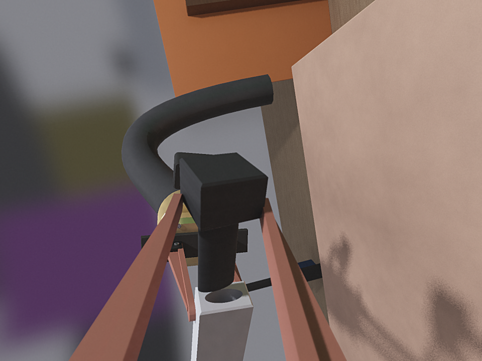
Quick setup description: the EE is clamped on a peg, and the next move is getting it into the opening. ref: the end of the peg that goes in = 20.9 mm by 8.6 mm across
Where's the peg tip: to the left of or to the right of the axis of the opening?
Left

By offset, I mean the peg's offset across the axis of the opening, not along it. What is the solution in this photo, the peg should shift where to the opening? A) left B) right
B

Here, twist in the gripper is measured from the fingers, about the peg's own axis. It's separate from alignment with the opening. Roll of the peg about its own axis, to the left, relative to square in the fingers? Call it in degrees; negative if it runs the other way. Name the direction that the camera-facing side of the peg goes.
-24

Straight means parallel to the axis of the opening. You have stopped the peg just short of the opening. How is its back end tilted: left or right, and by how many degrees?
Left, 2°

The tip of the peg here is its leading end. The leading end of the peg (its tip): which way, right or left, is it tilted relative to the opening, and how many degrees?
Right, 2°

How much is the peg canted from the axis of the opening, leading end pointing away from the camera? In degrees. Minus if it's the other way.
0

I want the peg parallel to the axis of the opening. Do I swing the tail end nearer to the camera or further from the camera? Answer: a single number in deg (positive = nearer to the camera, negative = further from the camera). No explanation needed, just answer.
0

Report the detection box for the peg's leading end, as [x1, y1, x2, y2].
[197, 276, 233, 292]

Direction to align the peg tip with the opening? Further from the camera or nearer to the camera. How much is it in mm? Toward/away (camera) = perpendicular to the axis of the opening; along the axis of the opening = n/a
Nearer, 1.8 mm

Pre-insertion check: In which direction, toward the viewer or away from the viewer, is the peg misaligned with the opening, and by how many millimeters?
Away from the viewer, 1.8 mm

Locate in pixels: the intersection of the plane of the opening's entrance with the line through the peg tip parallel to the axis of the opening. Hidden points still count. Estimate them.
(215, 292)

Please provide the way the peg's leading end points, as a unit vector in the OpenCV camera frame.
[-0.07, 0.90, 0.43]

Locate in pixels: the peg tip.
(216, 284)

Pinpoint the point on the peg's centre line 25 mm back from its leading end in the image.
(218, 247)

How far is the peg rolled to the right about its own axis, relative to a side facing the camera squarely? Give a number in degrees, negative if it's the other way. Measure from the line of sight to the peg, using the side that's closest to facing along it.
+24

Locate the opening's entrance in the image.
(224, 295)

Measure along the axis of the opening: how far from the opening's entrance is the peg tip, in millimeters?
6.2 mm

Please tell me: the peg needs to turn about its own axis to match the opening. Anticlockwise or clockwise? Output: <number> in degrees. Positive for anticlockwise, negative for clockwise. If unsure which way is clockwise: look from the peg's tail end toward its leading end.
-11

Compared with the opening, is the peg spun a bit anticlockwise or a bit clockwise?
anticlockwise
